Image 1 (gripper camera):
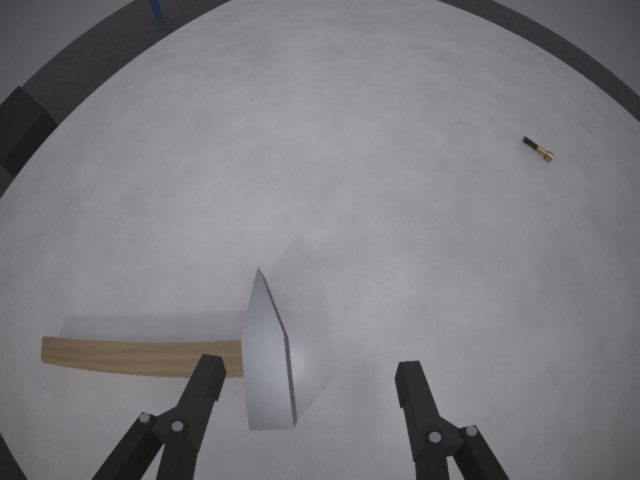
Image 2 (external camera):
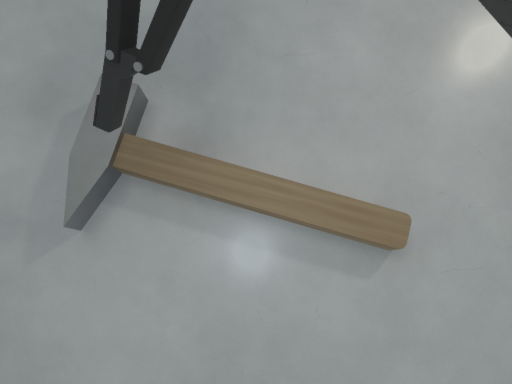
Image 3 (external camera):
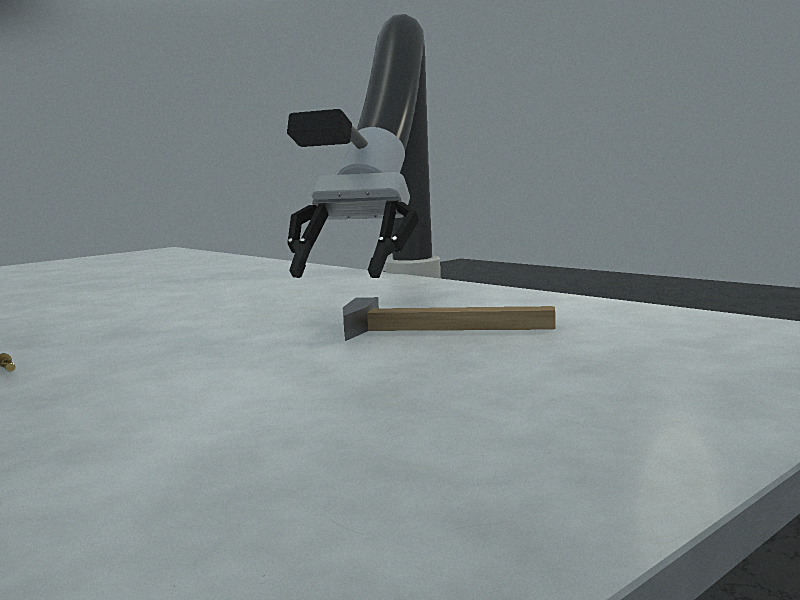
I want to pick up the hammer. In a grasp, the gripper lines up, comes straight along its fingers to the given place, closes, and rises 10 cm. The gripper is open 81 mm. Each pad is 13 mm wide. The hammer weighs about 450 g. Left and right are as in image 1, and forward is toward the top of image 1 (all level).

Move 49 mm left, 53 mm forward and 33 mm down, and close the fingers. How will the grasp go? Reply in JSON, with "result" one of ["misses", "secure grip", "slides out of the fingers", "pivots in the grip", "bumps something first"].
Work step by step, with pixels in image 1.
Open fingertips: (178, 278) and (299, 283)
Their height above the table: 25 mm
Way in: clear.
The fingers overlap it by 9 mm from their tips.
Width at the pads: 11 mm
Once gripped, the pads press on it about 25° from head-on.
Weight: about 450 g
Center of mass: (249, 363)
That's more twist than the pads can resist.
Answer: {"result": "pivots in the grip"}

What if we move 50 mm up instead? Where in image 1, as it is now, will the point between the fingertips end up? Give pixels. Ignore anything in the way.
(301, 374)

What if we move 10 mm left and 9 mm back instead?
(287, 389)
